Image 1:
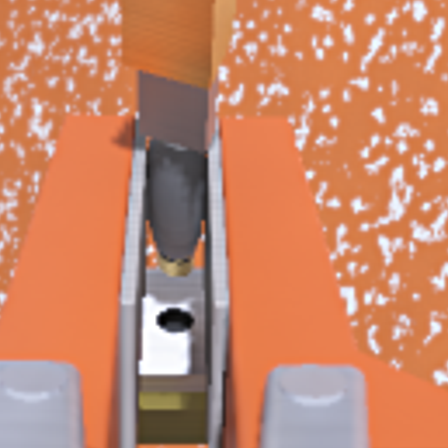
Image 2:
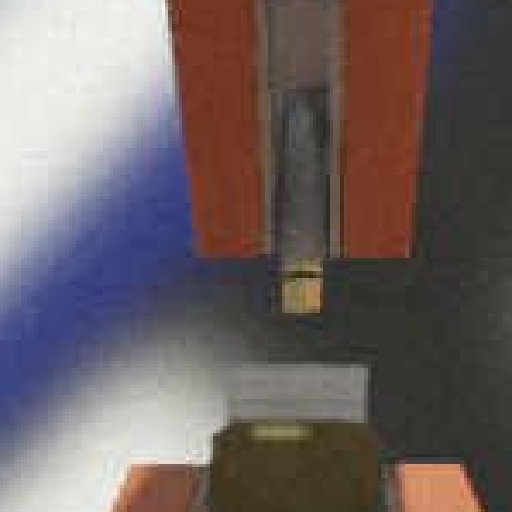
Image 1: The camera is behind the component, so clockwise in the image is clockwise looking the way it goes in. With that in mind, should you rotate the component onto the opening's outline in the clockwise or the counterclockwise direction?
Rotate it in the counterclockwise direction.
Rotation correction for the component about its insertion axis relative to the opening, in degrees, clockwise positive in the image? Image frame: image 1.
-18.5
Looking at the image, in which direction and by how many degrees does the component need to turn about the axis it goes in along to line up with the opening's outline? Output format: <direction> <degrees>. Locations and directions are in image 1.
counterclockwise 18.5
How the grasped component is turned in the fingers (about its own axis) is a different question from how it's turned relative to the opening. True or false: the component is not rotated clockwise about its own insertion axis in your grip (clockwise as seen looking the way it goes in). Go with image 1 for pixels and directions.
False
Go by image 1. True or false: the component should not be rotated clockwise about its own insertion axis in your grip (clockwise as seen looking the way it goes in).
True
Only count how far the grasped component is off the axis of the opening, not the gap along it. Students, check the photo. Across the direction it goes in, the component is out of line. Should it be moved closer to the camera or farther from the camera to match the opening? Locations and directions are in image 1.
Closer
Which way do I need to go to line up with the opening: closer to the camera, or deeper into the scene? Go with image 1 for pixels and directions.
Closer to the camera.
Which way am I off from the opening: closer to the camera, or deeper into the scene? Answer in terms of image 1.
Deeper into the scene.
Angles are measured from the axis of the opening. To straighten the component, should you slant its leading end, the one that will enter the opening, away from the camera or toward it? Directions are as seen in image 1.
away
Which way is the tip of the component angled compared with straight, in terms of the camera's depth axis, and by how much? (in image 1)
Toward the camera, 5.6°
